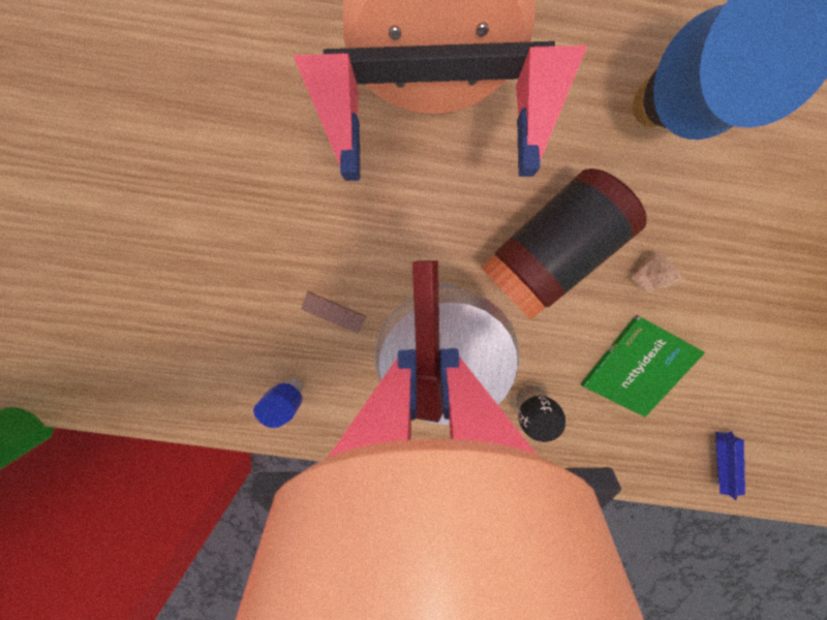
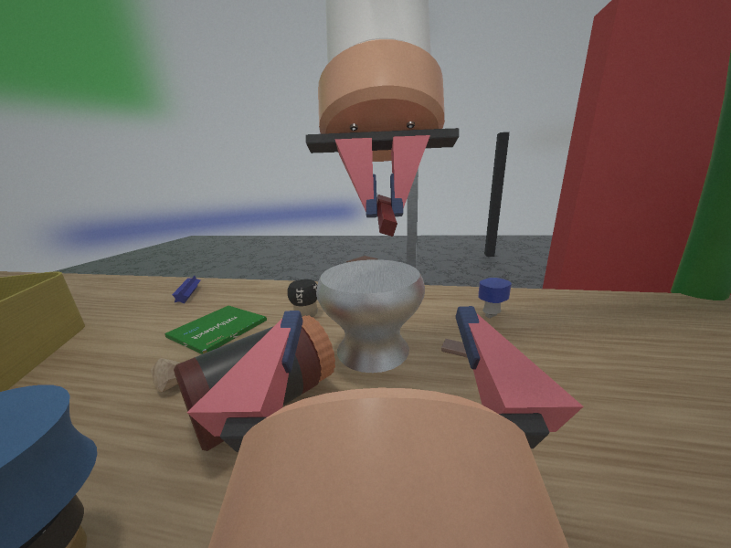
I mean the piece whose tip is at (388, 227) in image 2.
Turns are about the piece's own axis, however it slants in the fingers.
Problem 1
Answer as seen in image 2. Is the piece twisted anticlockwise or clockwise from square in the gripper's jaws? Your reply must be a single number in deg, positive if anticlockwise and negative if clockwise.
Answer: -19
